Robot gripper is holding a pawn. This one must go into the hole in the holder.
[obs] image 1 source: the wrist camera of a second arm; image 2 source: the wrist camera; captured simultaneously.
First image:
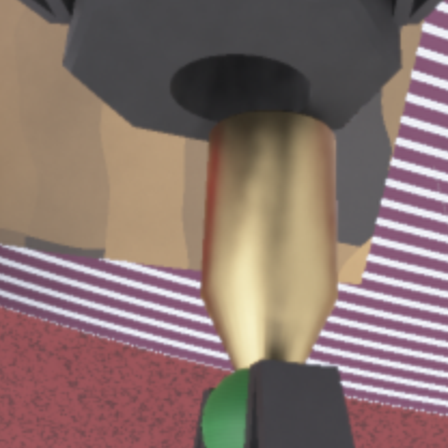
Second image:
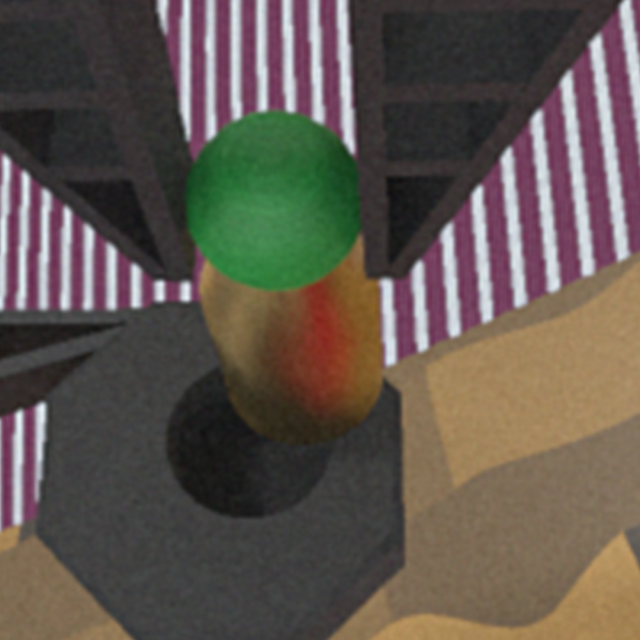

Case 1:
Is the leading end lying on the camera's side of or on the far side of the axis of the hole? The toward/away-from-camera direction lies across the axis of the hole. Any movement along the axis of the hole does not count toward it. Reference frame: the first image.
far side
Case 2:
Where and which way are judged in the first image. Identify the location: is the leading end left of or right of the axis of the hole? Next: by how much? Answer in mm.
right, 5.0 mm
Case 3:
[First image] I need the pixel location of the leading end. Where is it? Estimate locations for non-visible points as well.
(272, 138)
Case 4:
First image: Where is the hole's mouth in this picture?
(240, 91)
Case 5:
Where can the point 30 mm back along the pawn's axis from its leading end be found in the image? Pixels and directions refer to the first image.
(268, 322)
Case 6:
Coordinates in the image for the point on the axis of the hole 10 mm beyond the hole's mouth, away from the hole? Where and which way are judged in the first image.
(238, 151)
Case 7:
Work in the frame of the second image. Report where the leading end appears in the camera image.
(304, 373)
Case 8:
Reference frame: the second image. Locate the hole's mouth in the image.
(249, 438)
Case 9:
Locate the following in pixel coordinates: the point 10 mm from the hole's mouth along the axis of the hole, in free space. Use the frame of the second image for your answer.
(240, 411)
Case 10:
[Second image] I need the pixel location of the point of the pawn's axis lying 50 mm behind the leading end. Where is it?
(271, 176)
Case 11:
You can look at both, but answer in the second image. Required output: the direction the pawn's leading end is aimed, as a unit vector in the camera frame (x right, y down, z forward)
[0.02, 0.51, 0.86]
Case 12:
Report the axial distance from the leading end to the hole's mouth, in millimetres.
2.9 mm
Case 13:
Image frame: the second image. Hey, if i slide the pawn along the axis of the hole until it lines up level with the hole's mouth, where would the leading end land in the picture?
(306, 381)
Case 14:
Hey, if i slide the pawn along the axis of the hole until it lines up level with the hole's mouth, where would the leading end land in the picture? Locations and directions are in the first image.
(272, 122)
